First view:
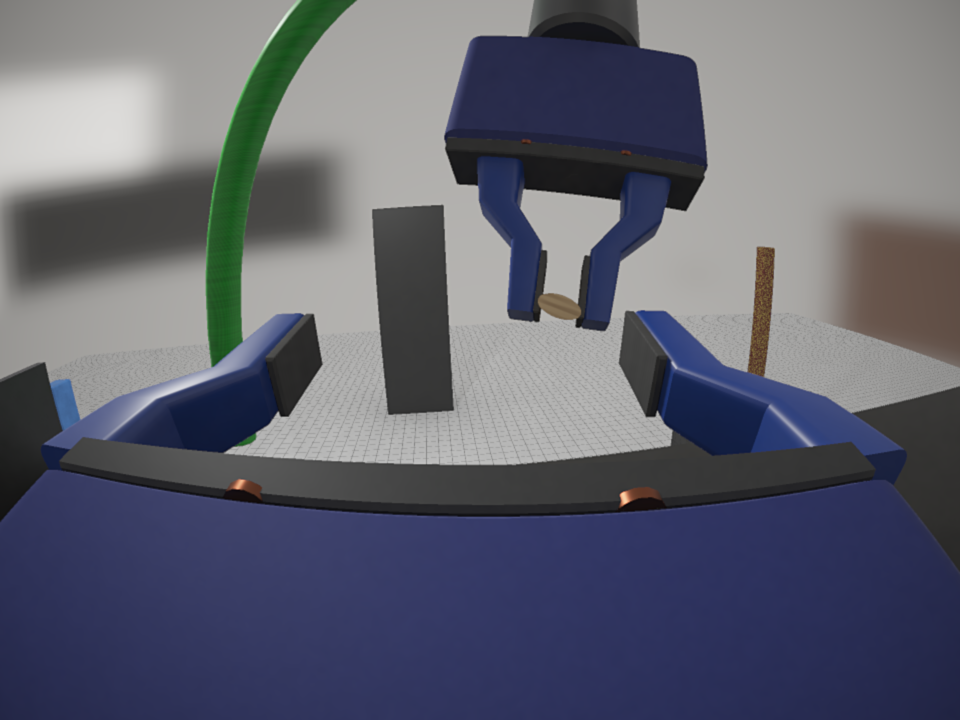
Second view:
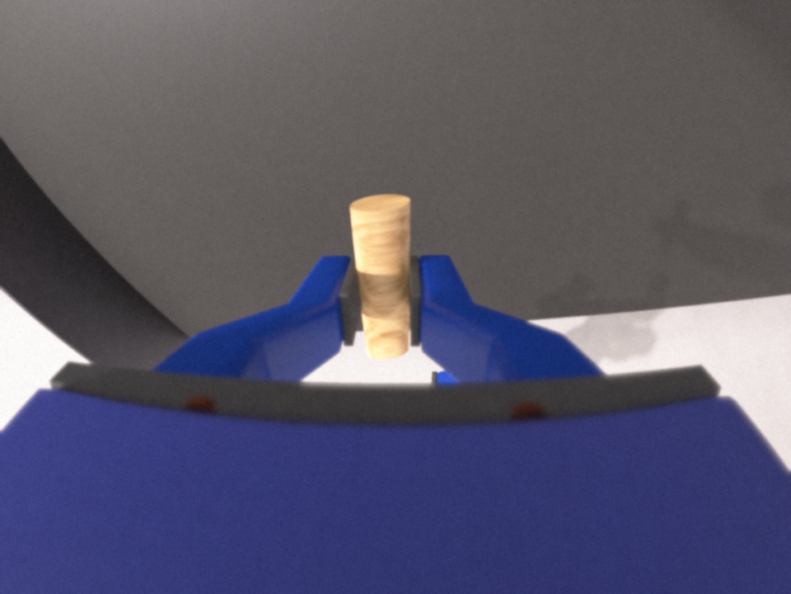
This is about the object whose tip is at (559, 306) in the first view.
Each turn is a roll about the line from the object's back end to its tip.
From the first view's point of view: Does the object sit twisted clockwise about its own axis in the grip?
yes
